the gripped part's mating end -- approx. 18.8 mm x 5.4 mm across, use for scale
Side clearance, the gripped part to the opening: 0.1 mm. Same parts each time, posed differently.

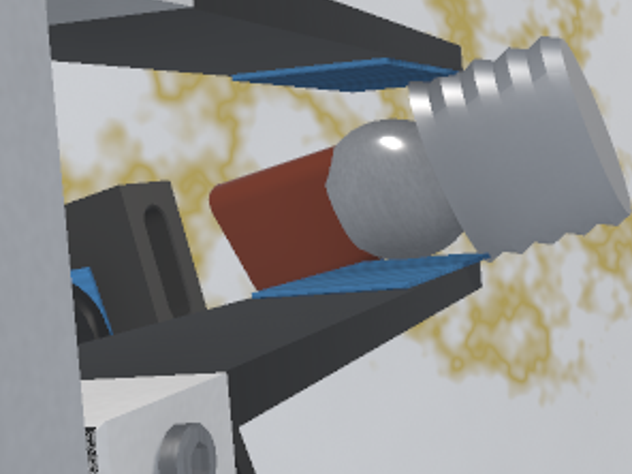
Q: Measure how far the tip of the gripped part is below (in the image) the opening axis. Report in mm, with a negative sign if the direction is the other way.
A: 0.2
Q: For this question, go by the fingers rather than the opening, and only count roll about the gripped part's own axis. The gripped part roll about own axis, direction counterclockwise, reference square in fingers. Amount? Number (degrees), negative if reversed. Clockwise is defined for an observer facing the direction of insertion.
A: 27
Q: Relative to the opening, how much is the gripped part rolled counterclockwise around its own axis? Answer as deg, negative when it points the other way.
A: 27
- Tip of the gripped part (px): (238, 241)
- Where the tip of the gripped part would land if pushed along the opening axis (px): (136, 274)

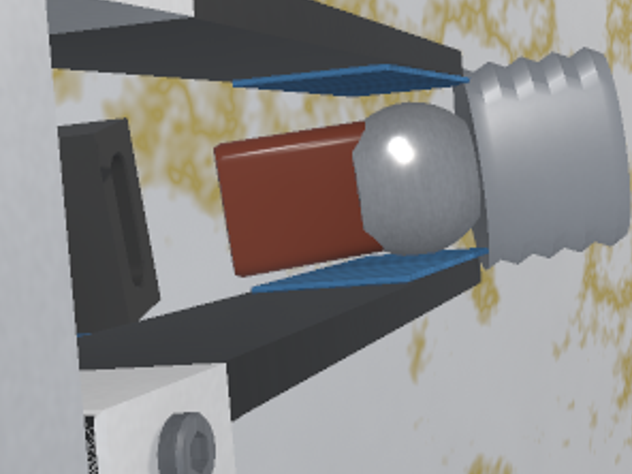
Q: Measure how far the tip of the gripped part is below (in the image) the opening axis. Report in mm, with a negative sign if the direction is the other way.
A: 0.4
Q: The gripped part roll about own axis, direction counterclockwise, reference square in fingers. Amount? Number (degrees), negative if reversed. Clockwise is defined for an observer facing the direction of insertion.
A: 6
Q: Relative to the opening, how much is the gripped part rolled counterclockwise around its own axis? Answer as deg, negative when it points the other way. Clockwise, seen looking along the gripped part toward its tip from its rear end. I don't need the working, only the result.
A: -3
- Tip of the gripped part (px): (224, 212)
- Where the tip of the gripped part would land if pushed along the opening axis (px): (123, 223)

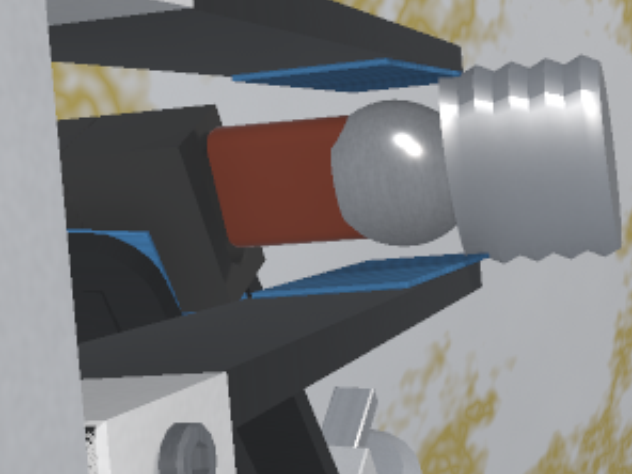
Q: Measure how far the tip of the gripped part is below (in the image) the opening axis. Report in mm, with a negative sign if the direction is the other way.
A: -2.6
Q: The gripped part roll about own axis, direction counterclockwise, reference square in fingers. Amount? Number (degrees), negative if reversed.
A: 21
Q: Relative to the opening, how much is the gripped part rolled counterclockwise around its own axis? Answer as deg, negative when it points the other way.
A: -6
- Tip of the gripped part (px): (223, 188)
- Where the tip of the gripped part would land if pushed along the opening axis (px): (220, 189)

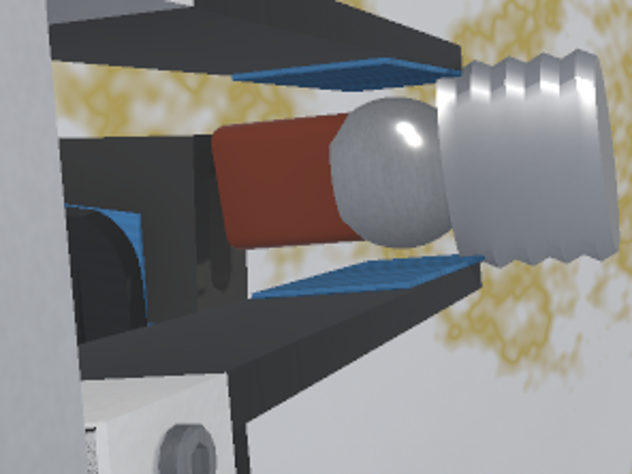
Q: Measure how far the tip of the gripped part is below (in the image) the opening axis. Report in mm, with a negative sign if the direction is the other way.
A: -5.6
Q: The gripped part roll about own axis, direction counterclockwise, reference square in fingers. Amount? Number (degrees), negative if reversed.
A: 9
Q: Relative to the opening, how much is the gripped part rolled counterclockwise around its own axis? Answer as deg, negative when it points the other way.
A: 9
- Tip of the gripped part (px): (226, 188)
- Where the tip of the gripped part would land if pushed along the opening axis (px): (221, 188)

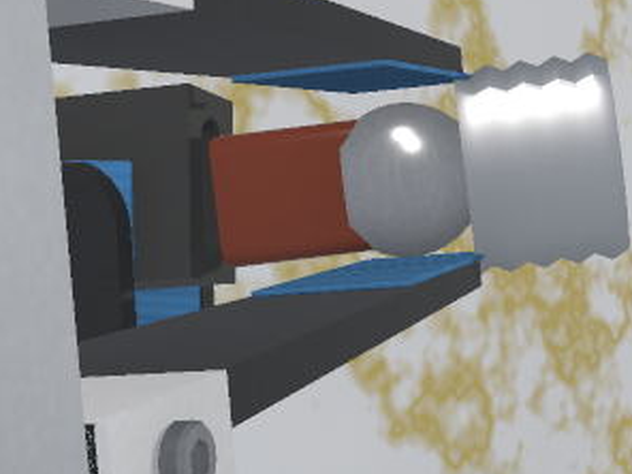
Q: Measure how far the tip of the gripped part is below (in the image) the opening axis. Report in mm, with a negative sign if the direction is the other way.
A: 2.5
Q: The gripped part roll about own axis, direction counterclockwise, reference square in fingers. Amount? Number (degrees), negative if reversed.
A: 0
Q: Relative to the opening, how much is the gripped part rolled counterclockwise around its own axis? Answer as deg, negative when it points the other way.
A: 10
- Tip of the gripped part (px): (219, 203)
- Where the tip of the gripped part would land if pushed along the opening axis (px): (212, 203)

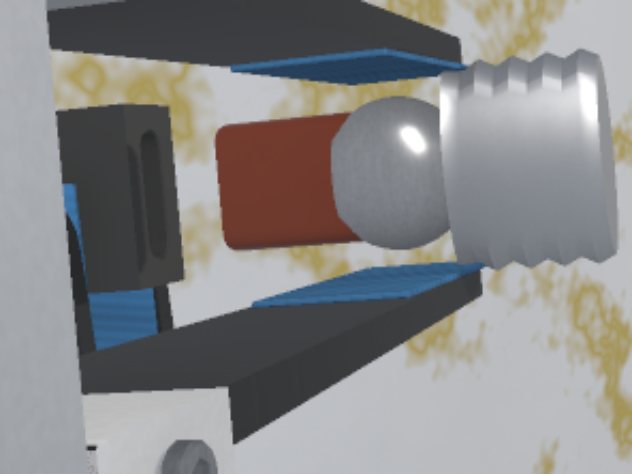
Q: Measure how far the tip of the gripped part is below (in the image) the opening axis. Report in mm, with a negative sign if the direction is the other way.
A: 0.0
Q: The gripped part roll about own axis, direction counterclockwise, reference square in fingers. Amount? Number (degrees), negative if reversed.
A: 0
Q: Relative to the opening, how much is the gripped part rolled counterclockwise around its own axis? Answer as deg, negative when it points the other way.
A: 0
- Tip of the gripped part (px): (226, 188)
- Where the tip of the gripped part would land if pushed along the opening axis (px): (155, 194)

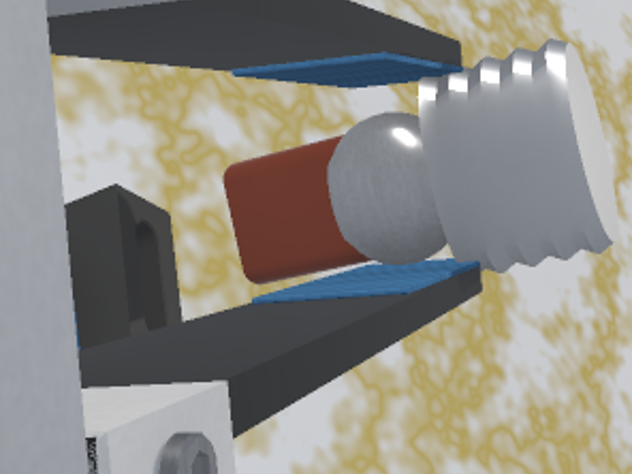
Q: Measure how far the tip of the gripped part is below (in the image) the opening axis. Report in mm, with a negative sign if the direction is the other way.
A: -2.7
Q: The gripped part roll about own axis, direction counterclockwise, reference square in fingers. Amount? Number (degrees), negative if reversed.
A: 2
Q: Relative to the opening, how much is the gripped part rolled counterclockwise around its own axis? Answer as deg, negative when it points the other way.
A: 23
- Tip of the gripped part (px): (242, 225)
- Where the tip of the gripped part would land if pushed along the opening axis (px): (167, 254)

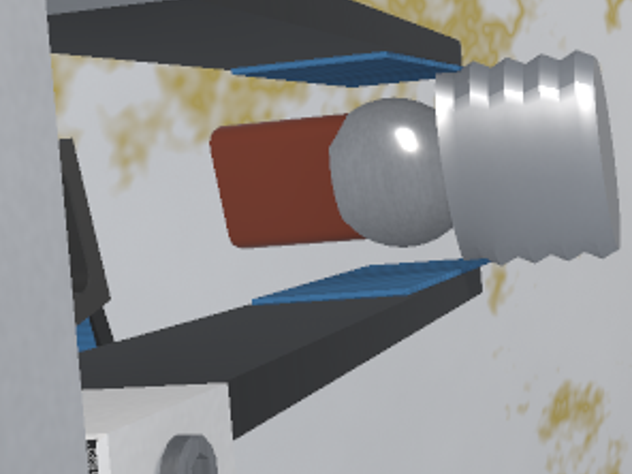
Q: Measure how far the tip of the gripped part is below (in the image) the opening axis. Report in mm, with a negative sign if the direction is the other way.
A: -5.0
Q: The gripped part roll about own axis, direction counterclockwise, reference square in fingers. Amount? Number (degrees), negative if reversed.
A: 15
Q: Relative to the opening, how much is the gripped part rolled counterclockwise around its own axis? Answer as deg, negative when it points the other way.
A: 0
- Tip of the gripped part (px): (226, 188)
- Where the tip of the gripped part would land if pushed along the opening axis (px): (61, 202)
